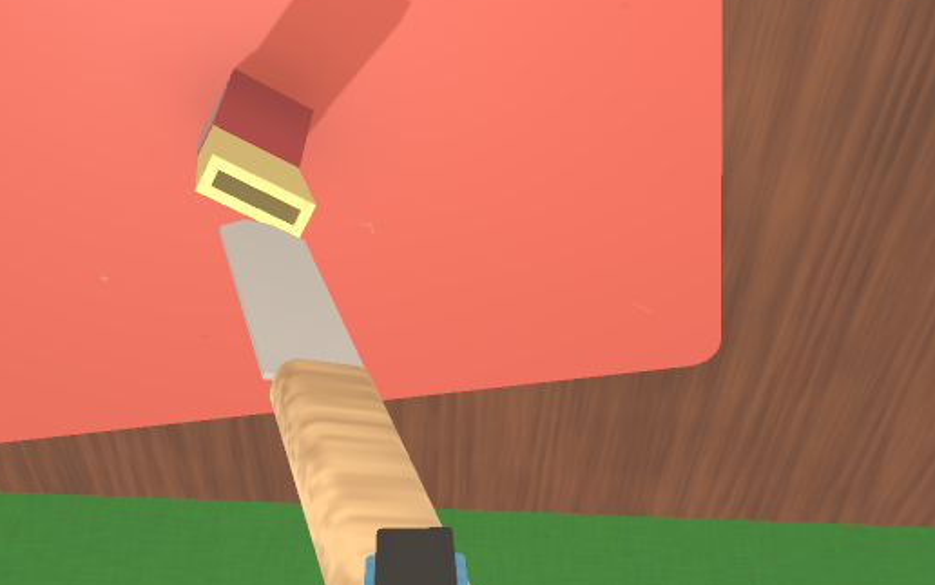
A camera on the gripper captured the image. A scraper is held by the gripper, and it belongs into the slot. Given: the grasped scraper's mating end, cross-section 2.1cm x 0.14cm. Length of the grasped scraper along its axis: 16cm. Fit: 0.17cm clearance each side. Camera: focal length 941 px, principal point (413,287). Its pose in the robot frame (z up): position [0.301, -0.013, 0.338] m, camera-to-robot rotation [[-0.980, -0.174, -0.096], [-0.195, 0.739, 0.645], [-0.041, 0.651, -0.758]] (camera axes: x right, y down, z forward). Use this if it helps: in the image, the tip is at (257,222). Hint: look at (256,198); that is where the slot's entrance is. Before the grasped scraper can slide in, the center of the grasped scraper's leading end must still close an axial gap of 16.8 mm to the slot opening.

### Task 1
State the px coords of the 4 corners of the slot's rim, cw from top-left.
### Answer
(218,169), (301,210), (293,226), (210,185)
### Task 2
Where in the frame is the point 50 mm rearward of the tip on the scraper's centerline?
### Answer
(294,319)
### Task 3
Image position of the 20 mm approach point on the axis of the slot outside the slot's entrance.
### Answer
(260,214)
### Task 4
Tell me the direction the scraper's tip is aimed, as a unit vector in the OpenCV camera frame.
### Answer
[-0.29, -0.45, 0.84]
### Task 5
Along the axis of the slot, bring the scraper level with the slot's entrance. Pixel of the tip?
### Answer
(254,208)
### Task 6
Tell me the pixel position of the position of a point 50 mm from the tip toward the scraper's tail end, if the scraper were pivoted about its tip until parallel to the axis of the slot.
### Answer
(268,278)
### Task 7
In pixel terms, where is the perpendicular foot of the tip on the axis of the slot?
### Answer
(259,211)
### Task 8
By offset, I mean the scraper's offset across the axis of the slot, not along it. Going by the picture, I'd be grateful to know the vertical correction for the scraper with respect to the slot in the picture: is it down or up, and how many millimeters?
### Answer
Up, 2.9 mm
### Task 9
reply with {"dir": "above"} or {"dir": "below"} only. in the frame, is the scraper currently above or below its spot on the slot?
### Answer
{"dir": "below"}
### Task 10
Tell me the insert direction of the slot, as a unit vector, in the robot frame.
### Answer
[0.15, 0.43, -0.89]
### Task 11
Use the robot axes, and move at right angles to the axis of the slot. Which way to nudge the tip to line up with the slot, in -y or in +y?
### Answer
-y
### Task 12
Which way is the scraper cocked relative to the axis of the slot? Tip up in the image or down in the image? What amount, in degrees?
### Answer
Up, 11°
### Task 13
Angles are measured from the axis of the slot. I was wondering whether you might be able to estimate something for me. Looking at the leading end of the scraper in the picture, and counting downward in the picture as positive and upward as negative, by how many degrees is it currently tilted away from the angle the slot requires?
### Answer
-11°
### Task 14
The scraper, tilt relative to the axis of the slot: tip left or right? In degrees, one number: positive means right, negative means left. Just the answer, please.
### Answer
-6
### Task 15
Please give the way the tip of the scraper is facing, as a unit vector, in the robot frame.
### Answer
[0.28, 0.26, -0.92]
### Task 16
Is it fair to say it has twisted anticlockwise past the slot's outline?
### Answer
Yes
